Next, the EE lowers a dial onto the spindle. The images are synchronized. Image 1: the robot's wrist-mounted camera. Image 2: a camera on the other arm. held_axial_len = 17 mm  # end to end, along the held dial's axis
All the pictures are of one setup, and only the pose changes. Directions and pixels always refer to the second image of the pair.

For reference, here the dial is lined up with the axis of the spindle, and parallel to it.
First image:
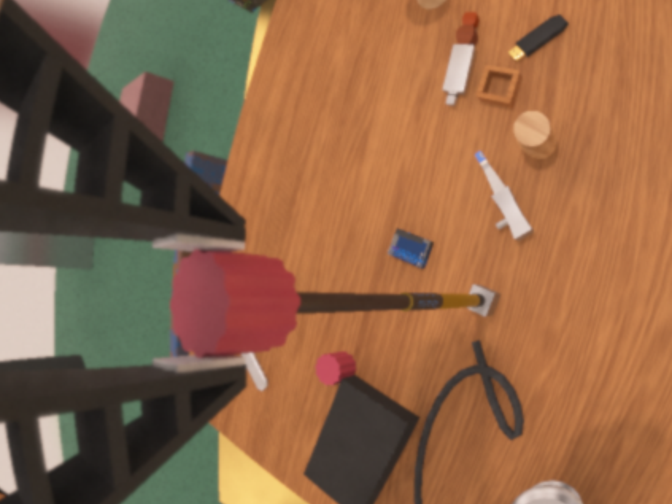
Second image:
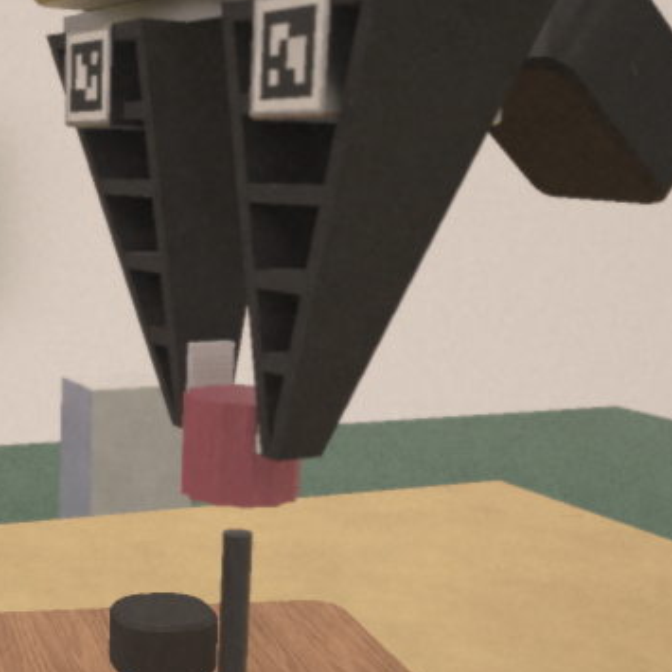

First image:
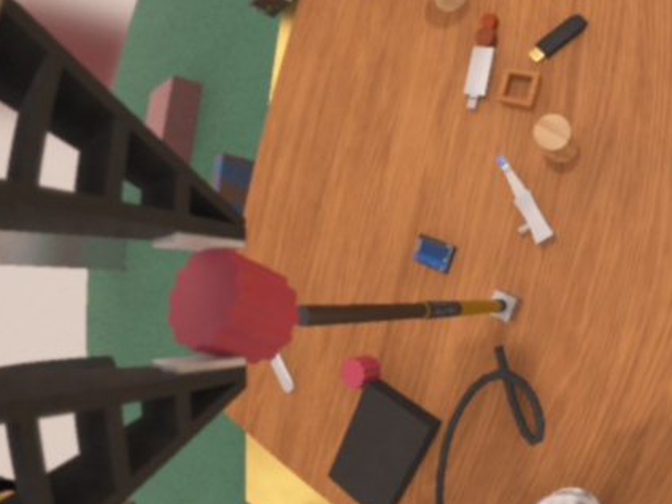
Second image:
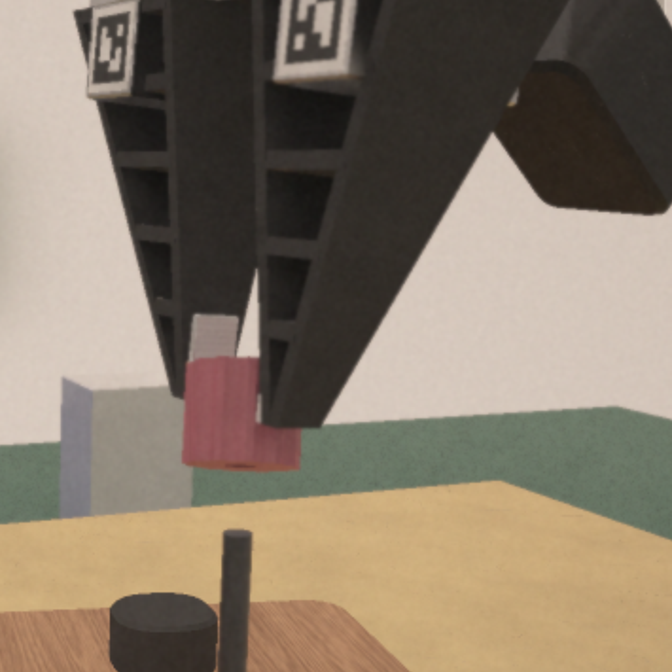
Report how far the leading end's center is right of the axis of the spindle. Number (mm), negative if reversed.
0.0
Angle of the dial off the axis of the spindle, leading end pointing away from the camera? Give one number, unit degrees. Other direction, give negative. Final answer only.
-18.2

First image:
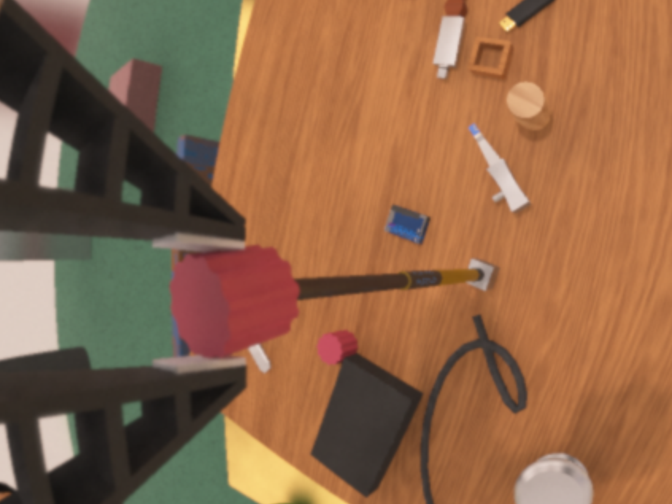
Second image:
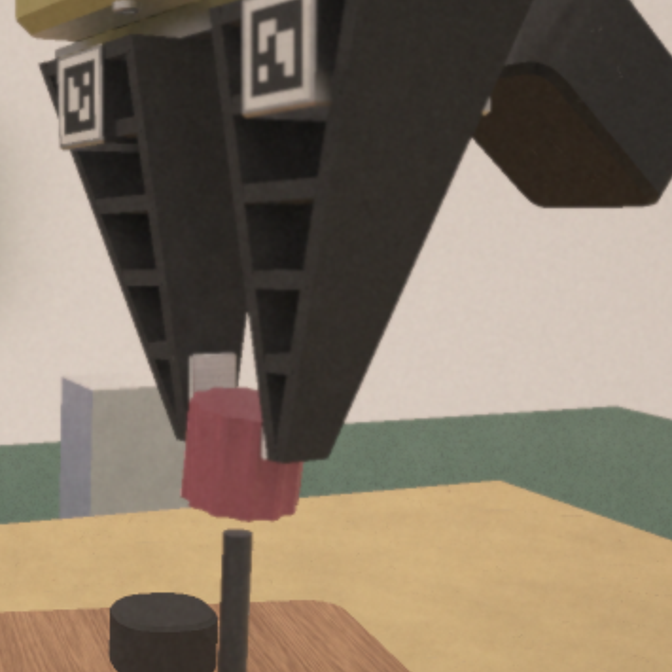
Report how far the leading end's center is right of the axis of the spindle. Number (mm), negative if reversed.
0.0
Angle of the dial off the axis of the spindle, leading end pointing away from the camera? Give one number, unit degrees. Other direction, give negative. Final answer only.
5.8
